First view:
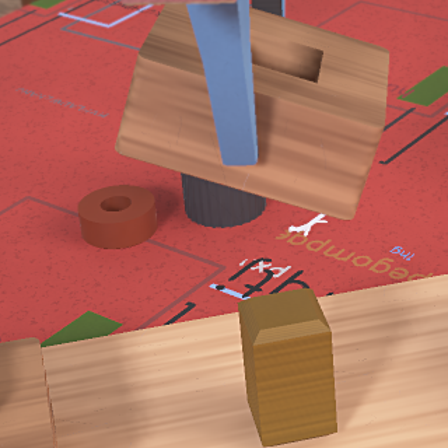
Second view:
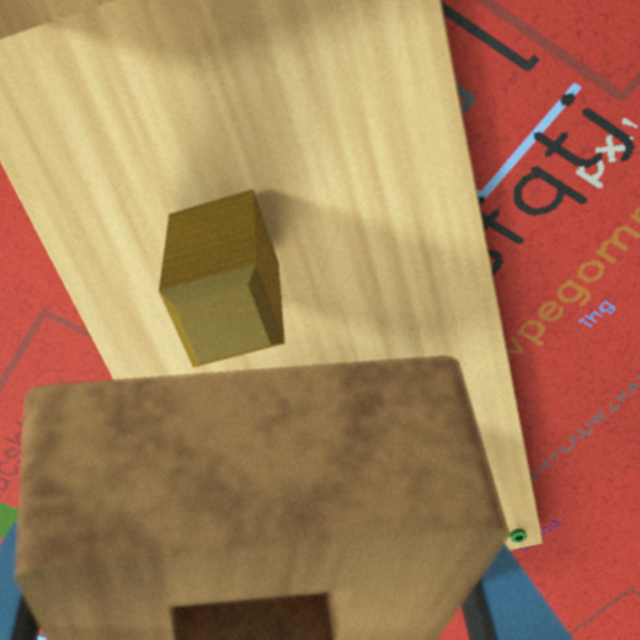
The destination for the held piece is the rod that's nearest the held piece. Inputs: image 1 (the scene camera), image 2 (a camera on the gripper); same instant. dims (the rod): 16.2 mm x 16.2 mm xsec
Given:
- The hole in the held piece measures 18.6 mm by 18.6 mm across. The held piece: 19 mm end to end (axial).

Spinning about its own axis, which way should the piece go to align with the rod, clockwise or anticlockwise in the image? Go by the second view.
It should go anticlockwise.

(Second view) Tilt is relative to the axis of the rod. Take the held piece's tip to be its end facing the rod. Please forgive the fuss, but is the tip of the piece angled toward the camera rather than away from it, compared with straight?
Yes

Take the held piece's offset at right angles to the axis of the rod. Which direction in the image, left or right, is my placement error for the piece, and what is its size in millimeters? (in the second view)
Right, 2.7 mm

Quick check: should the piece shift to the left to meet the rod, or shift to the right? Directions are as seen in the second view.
It should shift to the left.

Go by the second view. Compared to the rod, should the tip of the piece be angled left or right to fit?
Right.

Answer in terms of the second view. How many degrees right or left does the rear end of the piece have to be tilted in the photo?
6° left.

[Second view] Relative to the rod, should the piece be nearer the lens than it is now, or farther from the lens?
Farther

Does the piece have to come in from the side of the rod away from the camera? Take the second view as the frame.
No

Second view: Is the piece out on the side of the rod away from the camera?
No
